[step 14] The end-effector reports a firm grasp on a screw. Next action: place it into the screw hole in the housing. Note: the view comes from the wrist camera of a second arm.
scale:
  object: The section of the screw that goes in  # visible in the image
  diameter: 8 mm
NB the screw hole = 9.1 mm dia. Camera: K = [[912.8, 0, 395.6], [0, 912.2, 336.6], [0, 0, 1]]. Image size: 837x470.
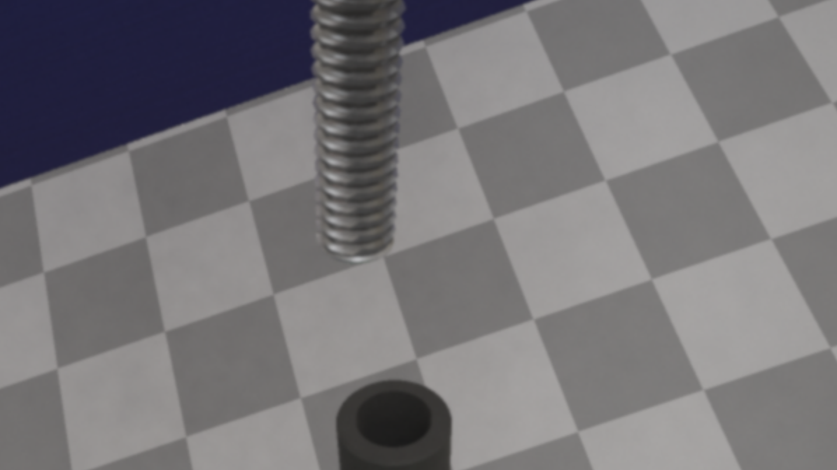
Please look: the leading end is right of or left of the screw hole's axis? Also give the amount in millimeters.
Left, 3 mm
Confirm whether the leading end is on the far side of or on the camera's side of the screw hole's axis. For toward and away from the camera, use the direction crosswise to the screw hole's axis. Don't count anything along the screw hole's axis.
Far side
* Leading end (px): (355, 242)
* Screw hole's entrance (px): (393, 418)
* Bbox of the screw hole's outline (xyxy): [355, 391, 432, 447]
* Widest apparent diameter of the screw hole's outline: 77 px
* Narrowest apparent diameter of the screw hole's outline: 56 px
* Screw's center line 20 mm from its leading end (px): (357, 53)
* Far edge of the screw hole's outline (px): (392, 391)
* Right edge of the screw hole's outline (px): (432, 416)
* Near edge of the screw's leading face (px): (356, 265)
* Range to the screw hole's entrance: 10.8 cm
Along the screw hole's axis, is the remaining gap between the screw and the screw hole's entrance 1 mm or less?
No
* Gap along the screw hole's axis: 25 mm
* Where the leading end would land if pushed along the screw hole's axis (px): (365, 410)
